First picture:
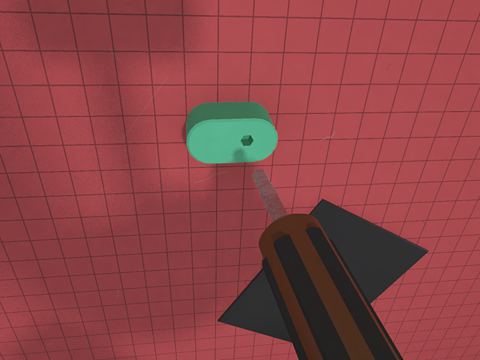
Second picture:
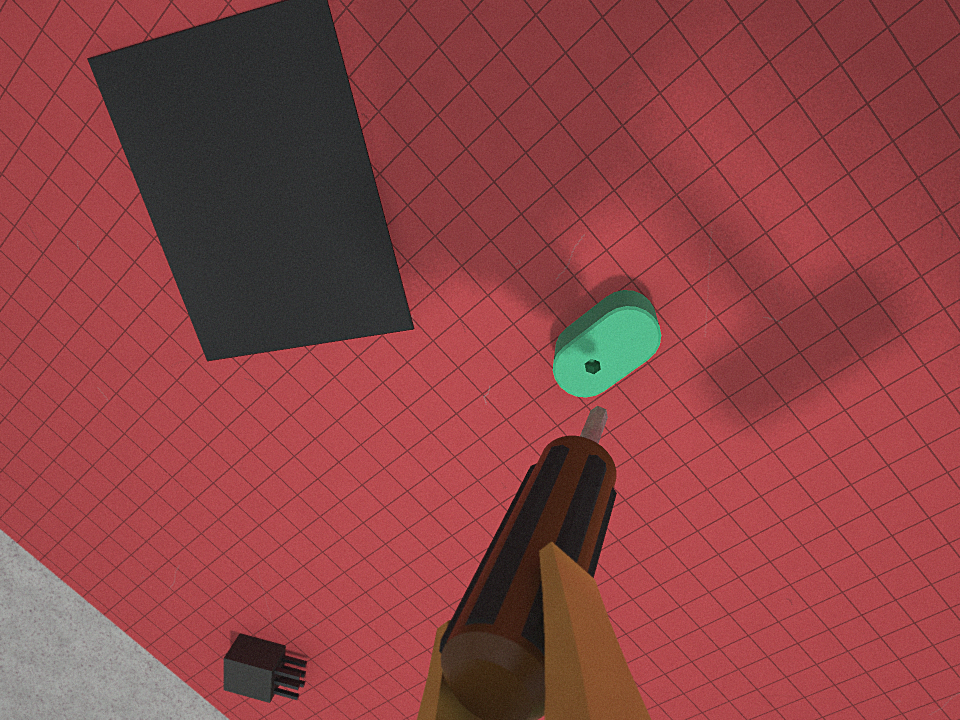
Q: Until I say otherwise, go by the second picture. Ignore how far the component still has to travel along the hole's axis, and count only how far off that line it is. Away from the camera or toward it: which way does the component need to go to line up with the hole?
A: toward
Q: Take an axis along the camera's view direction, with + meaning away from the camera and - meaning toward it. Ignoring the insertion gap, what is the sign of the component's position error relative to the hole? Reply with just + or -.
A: +
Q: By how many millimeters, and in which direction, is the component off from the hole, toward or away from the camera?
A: 2 mm away from the camera
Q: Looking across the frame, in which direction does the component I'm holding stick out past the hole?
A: To the right.
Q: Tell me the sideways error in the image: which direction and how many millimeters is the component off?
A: Right, 2 mm
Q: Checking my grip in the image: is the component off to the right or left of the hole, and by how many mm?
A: Right, 2 mm
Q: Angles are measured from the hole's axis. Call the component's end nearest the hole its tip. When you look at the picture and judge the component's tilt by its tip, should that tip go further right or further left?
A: The tip should go further left.
